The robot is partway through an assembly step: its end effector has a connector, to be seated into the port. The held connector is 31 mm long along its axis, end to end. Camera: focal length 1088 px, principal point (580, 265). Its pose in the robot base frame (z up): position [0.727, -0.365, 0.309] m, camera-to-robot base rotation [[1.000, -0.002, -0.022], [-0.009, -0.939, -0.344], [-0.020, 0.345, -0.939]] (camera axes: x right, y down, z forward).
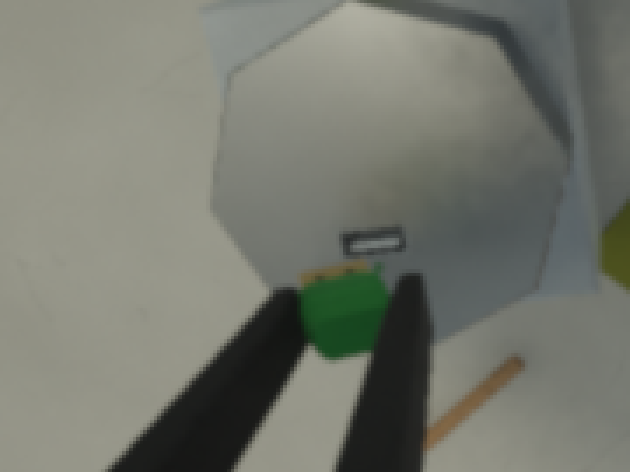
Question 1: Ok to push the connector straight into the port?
No. Swing the connector's back end 20 degrees to the left and 4 degrees toward the bottom of the picture, pivoting on its tip. Move the connector 3.6 mm to the right and 0.7 mm toward the top of the picture. Then guide it straight in.
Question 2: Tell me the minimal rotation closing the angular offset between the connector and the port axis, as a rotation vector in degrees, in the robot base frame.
[3, -20, 0]
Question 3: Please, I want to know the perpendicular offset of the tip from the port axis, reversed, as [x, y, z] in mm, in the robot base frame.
[3.6, 0.7, 0.0]
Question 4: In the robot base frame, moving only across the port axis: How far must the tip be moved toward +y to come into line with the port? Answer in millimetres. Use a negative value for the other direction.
0.7
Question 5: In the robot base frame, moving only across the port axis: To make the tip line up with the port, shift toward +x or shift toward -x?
+x
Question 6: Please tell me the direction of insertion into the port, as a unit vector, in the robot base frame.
[0.00, 0.00, -1.00]
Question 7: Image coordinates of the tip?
(334, 277)
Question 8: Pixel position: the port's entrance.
(373, 241)
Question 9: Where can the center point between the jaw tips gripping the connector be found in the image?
(354, 310)
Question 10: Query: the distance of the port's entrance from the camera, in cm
21.6 cm
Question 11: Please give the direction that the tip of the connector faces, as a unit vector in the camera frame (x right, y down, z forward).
[-0.32, -0.27, 0.91]
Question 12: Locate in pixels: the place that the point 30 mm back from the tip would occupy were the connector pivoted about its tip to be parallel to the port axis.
(288, 346)
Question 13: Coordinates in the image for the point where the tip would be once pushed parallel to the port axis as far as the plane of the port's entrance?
(355, 244)
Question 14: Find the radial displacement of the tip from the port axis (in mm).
3.7 mm
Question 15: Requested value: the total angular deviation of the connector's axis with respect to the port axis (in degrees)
20 degrees
